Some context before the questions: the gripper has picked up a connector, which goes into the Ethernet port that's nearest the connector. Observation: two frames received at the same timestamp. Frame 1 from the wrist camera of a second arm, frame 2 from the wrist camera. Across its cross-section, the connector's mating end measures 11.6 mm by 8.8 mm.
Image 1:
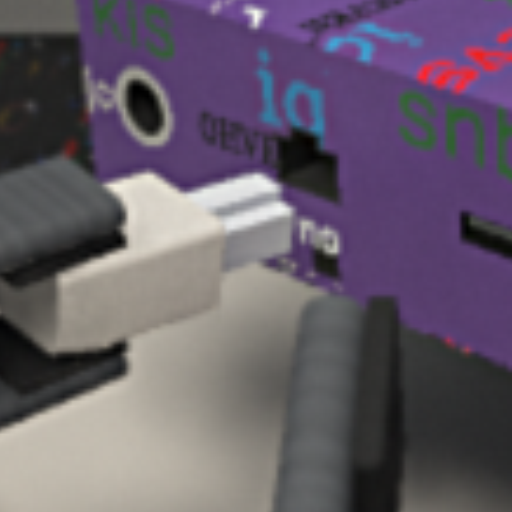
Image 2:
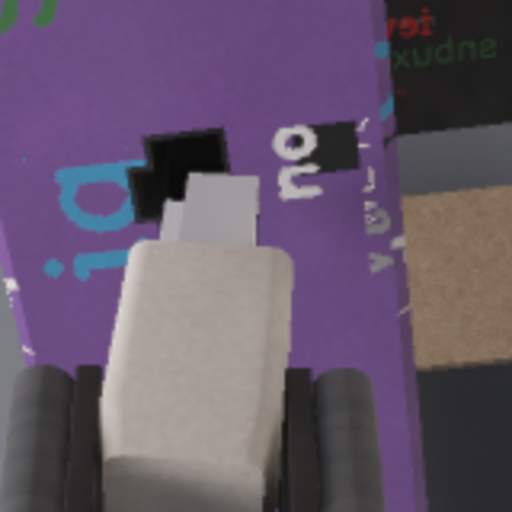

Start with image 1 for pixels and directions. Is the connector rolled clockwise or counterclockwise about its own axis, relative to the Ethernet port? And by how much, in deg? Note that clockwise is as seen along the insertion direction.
9° clockwise
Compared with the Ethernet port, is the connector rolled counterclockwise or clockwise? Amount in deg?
9° clockwise
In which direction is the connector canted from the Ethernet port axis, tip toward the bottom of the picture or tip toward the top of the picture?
Down
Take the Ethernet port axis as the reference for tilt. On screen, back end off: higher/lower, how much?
Higher, 6°
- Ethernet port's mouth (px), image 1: [306, 168]
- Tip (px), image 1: [267, 213]
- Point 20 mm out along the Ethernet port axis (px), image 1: [205, 213]
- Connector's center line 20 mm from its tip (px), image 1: [155, 248]
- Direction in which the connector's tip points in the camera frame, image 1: [0.67, -0.29, 0.69]
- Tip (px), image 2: [223, 223]
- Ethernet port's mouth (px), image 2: [192, 189]
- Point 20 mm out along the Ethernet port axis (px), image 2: [188, 301]
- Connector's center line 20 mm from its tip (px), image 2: [205, 357]
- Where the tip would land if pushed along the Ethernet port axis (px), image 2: [224, 172]
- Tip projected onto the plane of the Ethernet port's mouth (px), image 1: [315, 191]
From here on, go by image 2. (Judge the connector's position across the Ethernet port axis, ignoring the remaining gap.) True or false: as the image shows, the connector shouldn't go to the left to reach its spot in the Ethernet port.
False
